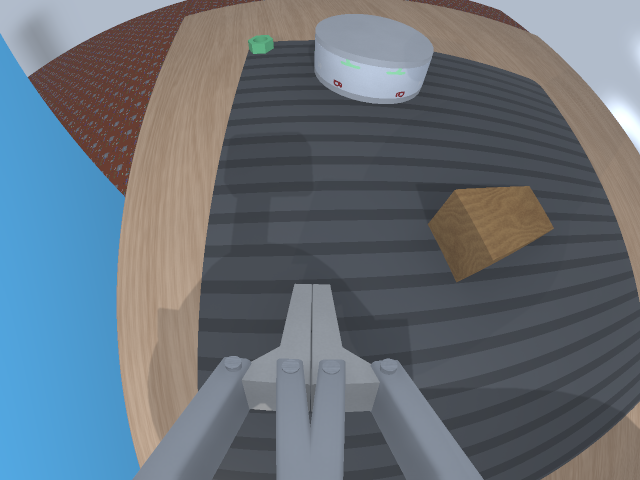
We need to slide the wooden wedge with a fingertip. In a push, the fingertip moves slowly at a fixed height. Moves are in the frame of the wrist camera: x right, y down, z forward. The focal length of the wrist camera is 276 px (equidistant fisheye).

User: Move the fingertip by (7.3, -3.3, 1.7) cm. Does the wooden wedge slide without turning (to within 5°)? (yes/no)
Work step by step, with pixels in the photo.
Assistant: The push goes from (312, 298) to (459, 221).
In the photo, it goes mostly right.
The center of mass is at (496, 224). Projected to the push's height, it's at (492, 228).
The push's line passes above the center of mass.
Pushing right, above the center of mass, turns it clockwise.
Answer: no

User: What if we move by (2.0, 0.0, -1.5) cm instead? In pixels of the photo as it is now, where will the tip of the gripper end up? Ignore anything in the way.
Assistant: (367, 306)
